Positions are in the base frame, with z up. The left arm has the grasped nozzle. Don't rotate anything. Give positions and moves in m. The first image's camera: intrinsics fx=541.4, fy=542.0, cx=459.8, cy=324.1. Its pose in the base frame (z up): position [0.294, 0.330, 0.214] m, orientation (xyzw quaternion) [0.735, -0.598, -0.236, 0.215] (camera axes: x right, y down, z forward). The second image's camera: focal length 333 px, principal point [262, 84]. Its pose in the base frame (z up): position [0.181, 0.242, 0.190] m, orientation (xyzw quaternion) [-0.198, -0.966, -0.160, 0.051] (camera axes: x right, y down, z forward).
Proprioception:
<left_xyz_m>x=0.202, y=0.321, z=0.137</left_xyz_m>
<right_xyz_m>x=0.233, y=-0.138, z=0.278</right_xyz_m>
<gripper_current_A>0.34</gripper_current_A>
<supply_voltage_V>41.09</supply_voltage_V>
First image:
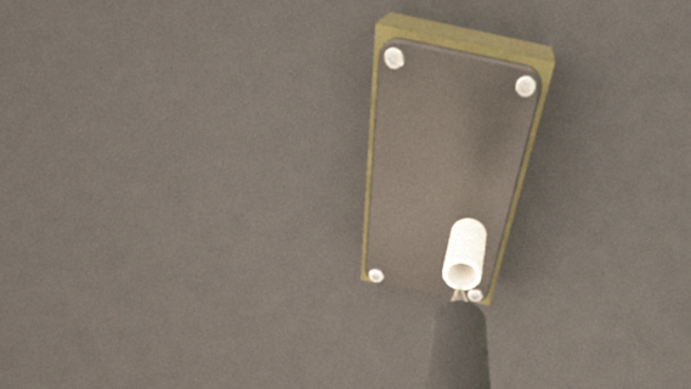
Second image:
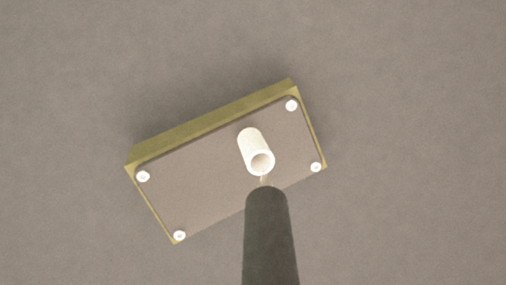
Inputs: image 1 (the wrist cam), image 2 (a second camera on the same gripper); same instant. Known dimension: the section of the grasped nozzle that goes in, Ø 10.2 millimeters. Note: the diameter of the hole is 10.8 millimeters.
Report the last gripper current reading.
0.34 A

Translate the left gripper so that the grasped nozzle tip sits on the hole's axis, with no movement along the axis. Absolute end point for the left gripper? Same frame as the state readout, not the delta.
x=0.202, y=0.321, z=0.137
